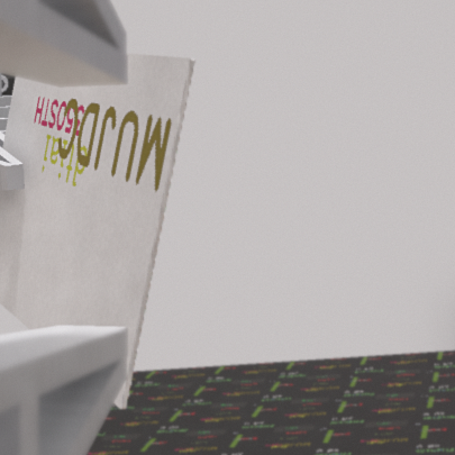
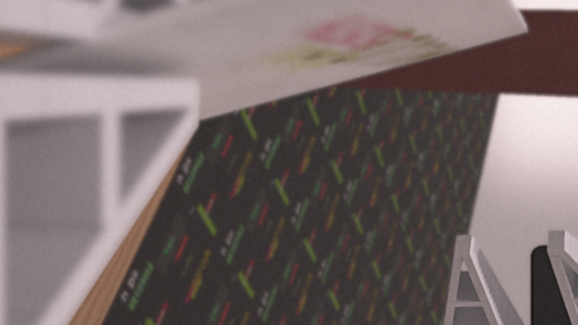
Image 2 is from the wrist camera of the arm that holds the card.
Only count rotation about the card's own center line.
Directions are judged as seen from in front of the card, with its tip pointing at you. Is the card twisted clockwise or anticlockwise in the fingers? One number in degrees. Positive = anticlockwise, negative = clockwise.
-15

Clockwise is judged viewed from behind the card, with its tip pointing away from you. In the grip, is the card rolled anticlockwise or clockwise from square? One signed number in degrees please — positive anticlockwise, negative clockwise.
15

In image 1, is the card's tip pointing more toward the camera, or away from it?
toward
